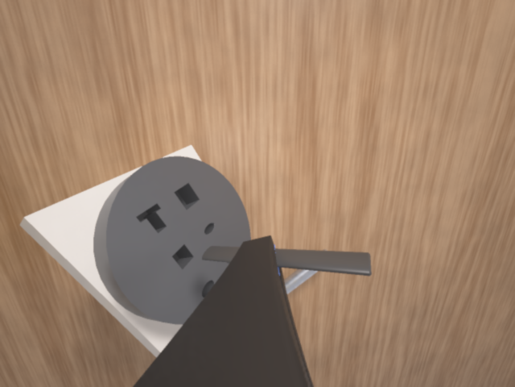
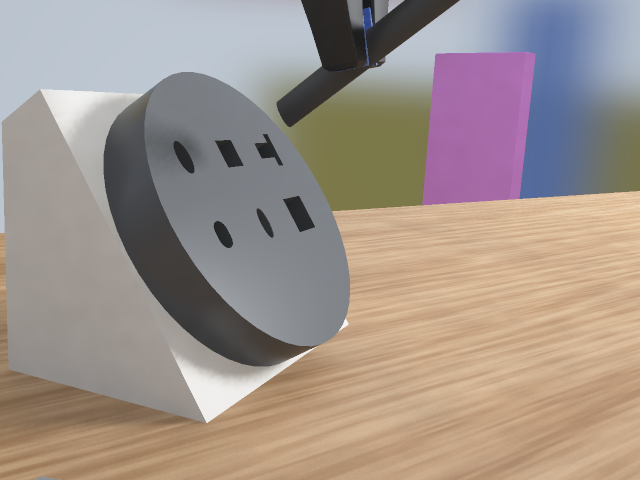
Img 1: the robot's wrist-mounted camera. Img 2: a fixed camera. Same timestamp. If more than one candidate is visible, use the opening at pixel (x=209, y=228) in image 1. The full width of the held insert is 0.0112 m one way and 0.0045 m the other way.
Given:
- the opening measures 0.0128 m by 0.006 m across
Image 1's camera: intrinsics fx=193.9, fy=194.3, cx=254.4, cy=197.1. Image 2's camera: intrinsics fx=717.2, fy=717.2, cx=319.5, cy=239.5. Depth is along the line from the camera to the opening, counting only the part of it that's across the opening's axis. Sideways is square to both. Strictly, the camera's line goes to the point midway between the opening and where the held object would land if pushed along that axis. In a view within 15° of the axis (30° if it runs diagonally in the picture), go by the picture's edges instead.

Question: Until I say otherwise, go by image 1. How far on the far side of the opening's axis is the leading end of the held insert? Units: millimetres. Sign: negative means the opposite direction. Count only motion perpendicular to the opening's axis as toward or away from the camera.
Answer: -27.9

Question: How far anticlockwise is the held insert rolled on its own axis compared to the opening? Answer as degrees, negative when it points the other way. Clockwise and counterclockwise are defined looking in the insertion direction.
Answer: -3

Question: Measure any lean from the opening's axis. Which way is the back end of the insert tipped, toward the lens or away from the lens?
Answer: Away from the lens

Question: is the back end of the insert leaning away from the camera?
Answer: yes

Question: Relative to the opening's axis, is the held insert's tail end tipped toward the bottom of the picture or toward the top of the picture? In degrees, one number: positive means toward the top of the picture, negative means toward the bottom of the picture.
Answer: -9
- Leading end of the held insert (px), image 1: (207, 252)
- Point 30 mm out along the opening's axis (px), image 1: (237, 221)
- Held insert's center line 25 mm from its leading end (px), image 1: (242, 255)
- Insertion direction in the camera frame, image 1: [-0.79, 0.26, 0.56]
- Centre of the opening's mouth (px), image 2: (265, 222)
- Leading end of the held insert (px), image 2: (282, 115)
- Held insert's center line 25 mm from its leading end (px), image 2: (330, 78)
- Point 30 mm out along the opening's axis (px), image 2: (326, 186)
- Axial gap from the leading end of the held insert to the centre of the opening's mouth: 27.1 mm
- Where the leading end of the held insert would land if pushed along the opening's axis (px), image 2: (229, 150)
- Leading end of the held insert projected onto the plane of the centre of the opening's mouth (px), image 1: (180, 256)
